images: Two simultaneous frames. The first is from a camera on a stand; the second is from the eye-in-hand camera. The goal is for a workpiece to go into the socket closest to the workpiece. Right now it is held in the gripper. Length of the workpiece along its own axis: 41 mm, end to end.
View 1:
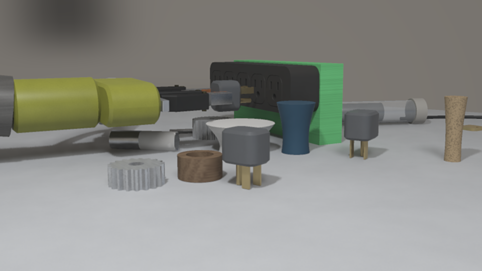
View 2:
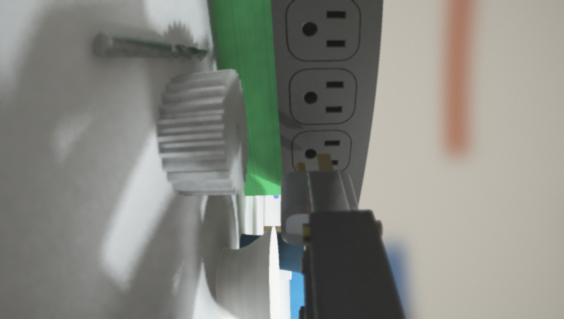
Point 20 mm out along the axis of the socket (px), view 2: (325, 179)

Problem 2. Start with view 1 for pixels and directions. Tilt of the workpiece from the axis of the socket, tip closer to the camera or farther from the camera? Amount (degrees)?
0 degrees
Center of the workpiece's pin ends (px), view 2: (312, 165)
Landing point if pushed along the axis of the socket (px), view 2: (311, 154)
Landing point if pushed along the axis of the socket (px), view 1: (257, 94)
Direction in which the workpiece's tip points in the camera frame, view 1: [0.88, -0.08, 0.46]
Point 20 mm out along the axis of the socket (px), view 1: (241, 89)

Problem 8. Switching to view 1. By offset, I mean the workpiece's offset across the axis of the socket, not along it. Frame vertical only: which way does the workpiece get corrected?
Toward the top

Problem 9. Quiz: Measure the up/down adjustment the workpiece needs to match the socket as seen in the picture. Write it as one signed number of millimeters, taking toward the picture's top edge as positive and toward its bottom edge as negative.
+5.5 mm
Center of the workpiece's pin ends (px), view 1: (250, 94)
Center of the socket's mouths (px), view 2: (321, 153)
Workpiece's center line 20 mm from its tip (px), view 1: (233, 95)
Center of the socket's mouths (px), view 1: (257, 88)

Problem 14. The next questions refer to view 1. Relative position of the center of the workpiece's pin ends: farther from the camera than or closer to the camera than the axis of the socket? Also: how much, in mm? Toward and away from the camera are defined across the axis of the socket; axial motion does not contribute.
Farther, 0.3 mm
